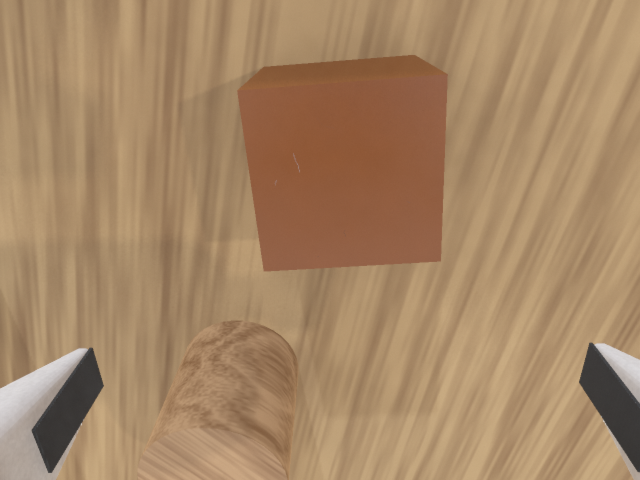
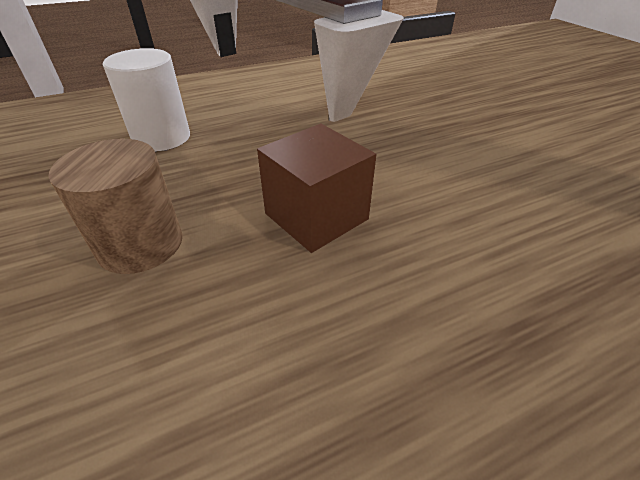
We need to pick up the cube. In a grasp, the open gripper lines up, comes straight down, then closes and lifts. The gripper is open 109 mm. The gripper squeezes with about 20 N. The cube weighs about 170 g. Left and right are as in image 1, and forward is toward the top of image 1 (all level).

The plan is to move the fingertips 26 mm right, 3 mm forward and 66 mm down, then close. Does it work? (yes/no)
yes
